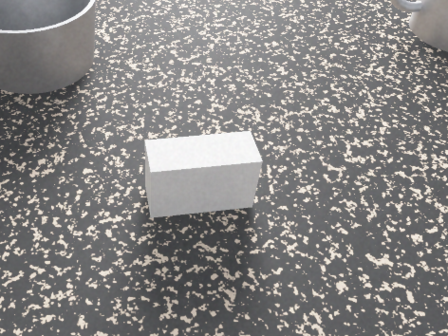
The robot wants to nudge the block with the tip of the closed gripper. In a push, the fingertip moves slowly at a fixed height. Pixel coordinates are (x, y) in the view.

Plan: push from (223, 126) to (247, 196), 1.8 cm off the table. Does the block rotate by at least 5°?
Yes.
